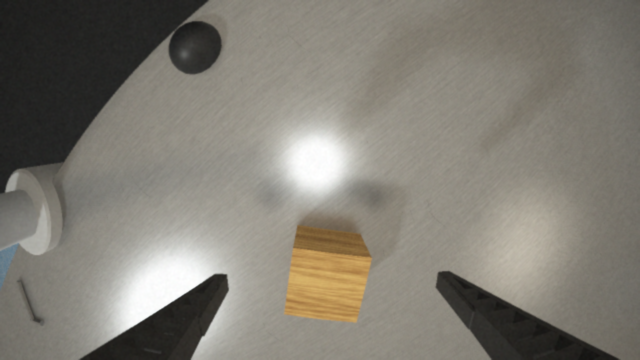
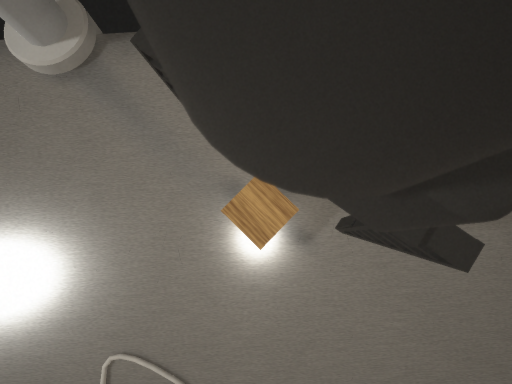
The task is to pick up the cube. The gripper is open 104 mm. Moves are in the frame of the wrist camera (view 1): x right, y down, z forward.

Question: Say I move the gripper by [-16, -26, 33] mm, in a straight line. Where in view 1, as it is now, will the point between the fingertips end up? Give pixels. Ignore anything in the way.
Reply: [303, 222]

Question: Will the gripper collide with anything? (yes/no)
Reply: no

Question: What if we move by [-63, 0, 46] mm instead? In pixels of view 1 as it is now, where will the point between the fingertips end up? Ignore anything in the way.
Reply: [233, 257]

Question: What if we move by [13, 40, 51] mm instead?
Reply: [349, 314]

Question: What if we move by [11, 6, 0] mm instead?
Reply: [357, 295]

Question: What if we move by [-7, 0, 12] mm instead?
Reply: [320, 277]

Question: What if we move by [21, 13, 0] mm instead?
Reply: [376, 308]

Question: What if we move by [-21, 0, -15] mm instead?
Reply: [287, 296]

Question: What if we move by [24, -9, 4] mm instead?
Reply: [383, 263]
